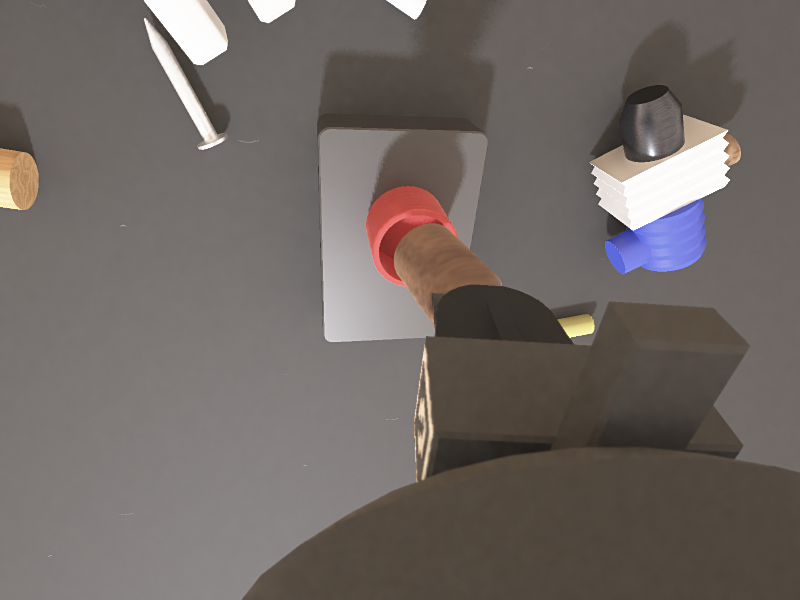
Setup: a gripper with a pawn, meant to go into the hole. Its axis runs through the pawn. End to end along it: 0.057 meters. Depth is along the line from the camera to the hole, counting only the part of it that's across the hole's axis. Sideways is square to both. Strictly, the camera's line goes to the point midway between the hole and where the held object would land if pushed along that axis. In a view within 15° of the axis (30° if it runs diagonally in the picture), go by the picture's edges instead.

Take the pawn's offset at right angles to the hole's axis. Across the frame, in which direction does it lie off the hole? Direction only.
right

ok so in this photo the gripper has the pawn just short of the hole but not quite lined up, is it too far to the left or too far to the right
too far to the right

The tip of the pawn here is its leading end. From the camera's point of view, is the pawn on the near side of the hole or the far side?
The near side.

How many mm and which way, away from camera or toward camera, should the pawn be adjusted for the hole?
4.8 mm away from the camera.

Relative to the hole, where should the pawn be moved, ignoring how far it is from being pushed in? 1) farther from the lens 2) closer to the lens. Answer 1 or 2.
1

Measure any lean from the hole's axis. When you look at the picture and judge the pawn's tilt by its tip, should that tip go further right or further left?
The tip should go further right.

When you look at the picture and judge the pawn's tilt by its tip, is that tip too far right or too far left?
The tip is too far left.

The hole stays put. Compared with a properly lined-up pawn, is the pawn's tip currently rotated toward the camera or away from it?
The tip is rotated 4° toward the camera.
